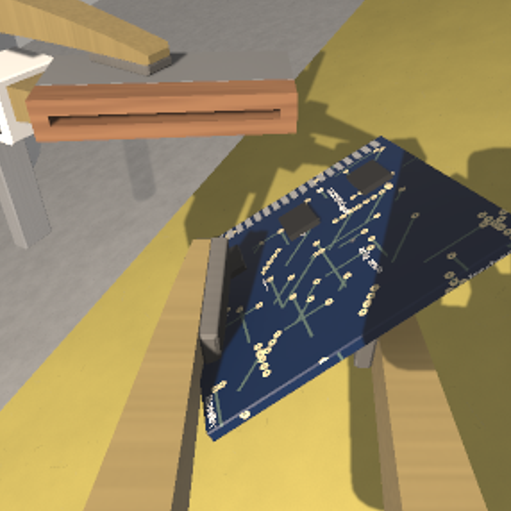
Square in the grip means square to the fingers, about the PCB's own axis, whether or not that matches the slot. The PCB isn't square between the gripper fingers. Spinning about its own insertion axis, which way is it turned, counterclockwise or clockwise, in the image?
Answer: counterclockwise
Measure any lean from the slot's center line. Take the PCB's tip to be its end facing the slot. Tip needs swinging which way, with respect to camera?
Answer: Toward the camera.
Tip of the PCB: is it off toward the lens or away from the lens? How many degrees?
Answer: Away from the lens, 15°
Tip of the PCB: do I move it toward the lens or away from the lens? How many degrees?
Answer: Toward the lens, 15°
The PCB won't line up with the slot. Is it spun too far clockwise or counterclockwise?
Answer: It's spun 28° too far counterclockwise.
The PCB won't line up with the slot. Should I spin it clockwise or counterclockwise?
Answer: Spin it 28° clockwise.
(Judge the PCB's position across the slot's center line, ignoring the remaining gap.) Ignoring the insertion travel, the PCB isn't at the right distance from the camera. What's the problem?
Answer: It's too far from the camera.
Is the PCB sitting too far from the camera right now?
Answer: Yes
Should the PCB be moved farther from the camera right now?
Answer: No
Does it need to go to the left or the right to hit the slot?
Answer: left
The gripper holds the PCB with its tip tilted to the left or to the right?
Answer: The tip is tilted to the left.
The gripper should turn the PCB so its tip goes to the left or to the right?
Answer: So the tip goes to the right.
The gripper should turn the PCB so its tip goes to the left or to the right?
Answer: So the tip goes to the right.
